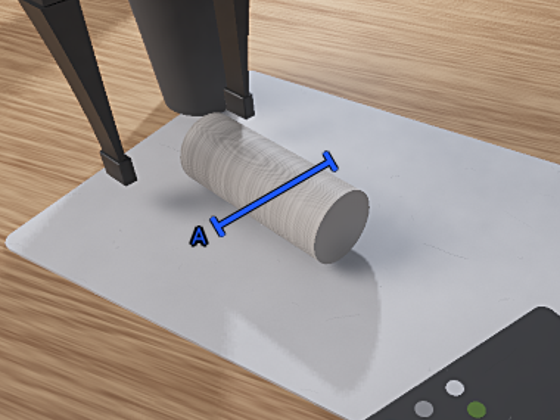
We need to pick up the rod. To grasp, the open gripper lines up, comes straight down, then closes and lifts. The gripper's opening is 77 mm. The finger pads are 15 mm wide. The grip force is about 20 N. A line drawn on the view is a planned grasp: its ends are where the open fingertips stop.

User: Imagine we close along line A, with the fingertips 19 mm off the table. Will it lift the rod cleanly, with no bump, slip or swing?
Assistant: Yes
